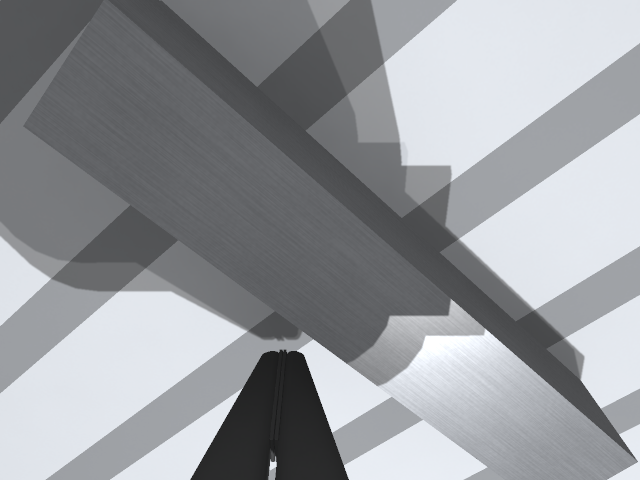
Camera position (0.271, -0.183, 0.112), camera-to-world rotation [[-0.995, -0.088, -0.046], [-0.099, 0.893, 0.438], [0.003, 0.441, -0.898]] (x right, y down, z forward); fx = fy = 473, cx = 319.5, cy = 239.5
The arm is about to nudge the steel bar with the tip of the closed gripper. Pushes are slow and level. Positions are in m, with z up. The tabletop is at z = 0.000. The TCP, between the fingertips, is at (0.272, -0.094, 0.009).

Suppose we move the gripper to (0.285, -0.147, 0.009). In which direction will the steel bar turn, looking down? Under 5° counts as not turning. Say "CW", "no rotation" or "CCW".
CW

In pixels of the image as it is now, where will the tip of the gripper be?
(242, 175)
